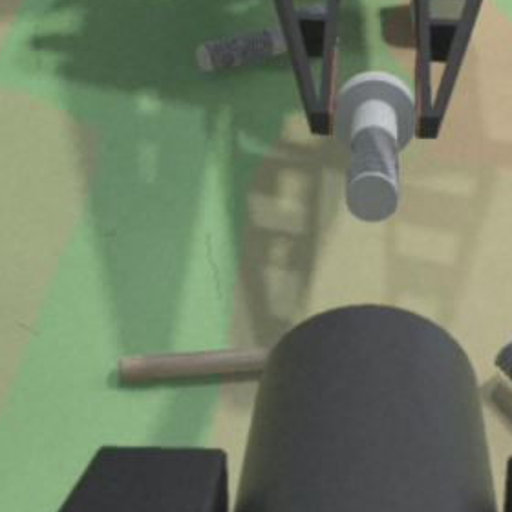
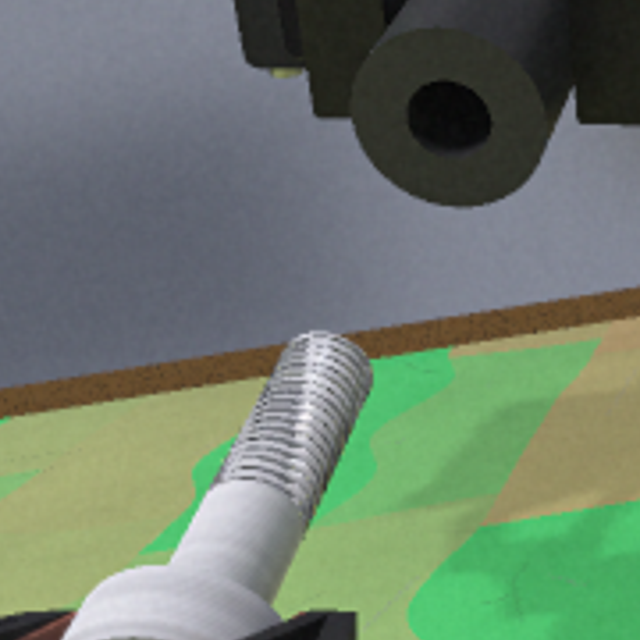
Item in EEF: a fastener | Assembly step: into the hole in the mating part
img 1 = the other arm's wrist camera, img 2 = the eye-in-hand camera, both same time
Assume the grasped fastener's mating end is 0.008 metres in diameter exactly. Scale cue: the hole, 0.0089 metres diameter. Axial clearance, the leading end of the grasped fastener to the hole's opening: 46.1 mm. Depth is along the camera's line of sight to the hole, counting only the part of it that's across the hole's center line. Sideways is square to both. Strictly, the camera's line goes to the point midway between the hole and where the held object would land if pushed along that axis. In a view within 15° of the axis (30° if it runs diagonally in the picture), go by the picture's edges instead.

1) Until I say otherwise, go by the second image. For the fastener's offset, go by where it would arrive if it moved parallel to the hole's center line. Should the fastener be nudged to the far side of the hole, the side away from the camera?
No

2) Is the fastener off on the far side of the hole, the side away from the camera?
Yes

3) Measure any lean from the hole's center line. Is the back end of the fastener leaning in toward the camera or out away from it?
away

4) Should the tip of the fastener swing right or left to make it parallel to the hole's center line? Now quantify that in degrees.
Right, 1 degree

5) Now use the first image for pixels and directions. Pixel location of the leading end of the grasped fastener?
(372, 198)

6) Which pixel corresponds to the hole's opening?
(368, 399)

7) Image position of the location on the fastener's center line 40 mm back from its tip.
(374, 110)

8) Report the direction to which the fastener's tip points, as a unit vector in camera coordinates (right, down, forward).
[-0.01, 0.26, -0.96]

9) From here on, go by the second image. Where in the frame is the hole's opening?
(449, 119)

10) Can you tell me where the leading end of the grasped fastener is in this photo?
(328, 368)

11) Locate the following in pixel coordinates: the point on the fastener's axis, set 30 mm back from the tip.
(211, 604)

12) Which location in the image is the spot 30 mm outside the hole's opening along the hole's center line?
(373, 252)

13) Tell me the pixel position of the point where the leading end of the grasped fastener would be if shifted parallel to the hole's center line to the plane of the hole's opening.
(452, 143)

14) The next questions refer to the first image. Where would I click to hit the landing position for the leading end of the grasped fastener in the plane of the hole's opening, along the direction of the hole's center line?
(367, 423)

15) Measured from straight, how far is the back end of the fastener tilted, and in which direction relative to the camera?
3°, away from the camera

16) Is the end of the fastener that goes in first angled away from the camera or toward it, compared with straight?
toward
